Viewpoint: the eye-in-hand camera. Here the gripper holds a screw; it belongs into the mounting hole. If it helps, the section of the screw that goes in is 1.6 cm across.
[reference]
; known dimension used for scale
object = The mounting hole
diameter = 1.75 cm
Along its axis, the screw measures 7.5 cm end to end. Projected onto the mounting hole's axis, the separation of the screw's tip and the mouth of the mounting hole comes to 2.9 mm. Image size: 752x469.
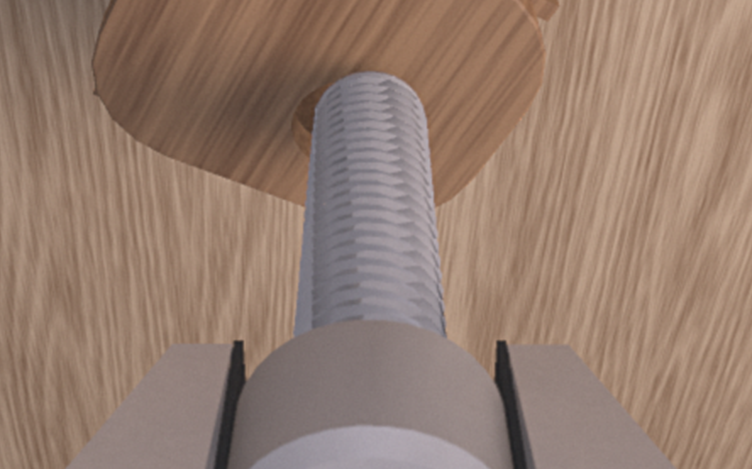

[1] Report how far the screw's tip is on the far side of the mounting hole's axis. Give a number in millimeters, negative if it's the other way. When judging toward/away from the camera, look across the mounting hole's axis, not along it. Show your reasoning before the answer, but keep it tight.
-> Tip at [370, 118], mounting hole at [351, 127]
Gap along the axis ≈ 2.9 mm
Pushed straight in, it lands at [369, 105]
Its miss has a component of 22.4 px towards the camera
Scale that way ≈ 5.25 px/mm
Offset = 22.4 / 5.25 = 4.3 mm
Answer: -4.3
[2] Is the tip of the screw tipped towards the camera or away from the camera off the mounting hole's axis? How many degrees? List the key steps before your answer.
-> Tip at [370, 118]
50 mm back along its center line: [370, 353]
If it were straight, that would be at [373, 429]
The difference has a component of 65.2 px towards the camera
At about 6.02 px/mm, that's 65.2 / 6.02 = 10.8 mm
Its tail end leans asin(10.8 / 50) = 12° that way, so its tip points away from the camera
Answer: away, 12 degrees
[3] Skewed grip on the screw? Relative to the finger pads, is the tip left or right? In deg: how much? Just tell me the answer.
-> 0 degrees
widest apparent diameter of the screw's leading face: 102 px
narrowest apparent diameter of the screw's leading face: 90 px
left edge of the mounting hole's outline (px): [291, 127]
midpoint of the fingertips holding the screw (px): [369, 382]
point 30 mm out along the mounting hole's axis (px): [349, 286]
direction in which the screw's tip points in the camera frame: [0.02, -0.39, 0.92]
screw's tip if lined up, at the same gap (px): [351, 140]
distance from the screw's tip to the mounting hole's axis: 5.0 mm
